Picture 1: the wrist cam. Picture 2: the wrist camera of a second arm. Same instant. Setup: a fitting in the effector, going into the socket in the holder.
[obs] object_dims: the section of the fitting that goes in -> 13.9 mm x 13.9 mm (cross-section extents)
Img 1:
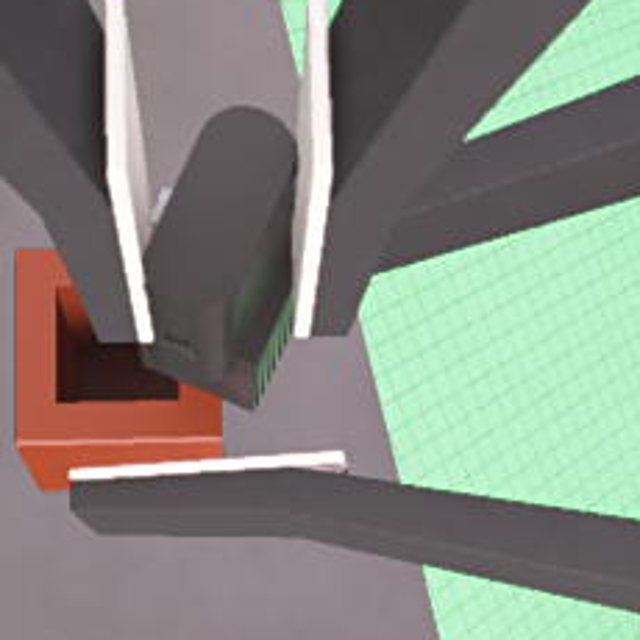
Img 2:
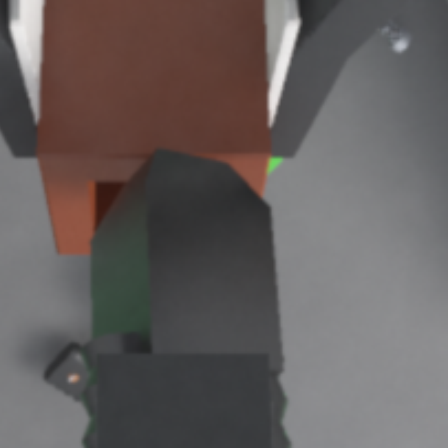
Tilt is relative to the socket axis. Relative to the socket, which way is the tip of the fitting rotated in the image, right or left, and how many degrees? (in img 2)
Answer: Left, 2 degrees
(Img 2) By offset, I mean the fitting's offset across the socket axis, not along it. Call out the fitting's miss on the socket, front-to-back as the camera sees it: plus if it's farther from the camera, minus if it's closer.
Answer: -12.8 mm
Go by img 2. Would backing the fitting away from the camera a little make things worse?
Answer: No
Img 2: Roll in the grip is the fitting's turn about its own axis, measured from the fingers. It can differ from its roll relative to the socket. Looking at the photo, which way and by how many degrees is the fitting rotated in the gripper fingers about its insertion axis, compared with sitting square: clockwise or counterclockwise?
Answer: clockwise, 25°
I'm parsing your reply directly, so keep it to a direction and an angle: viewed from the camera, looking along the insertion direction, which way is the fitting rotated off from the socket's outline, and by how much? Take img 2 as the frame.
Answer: clockwise 25°
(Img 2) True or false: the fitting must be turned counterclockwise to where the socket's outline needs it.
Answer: True
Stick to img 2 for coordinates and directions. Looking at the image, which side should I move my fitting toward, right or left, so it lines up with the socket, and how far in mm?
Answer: Left, 2.4 mm
